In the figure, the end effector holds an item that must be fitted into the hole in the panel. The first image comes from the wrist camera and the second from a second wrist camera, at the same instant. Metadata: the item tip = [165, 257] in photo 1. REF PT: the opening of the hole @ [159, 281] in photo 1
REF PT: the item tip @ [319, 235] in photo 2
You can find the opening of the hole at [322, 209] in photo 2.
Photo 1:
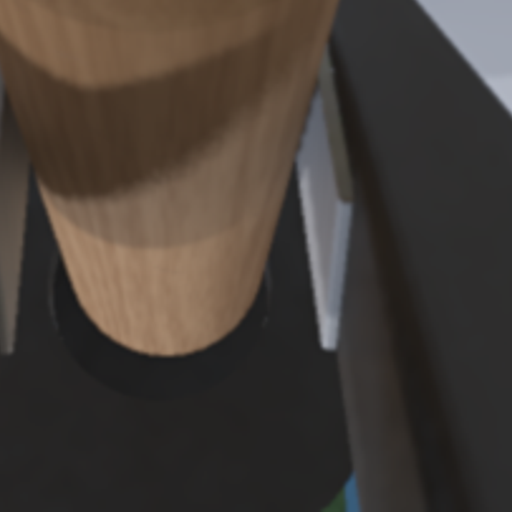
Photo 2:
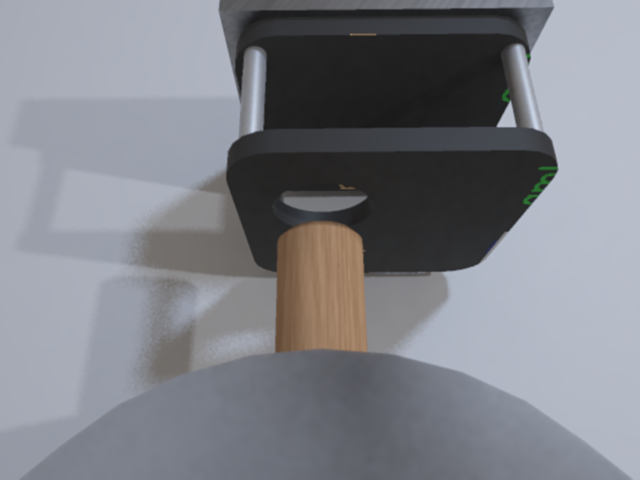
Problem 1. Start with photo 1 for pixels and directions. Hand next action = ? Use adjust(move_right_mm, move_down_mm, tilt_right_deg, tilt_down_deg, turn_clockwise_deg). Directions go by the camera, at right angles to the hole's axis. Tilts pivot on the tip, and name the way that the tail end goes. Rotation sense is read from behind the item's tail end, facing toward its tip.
adjust(-0.8, 1.1, 0, 0, 0)
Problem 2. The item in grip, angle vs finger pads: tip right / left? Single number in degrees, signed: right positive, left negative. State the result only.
0
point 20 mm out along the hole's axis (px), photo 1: [156, 234]
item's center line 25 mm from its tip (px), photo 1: [163, 188]
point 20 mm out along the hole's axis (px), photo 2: [323, 289]
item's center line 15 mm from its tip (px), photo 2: [320, 297]
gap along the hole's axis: 6 mm
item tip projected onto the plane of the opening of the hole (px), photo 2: [319, 211]
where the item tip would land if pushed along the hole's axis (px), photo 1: [166, 270]
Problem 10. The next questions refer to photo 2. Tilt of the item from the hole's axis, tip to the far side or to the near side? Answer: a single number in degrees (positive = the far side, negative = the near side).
0
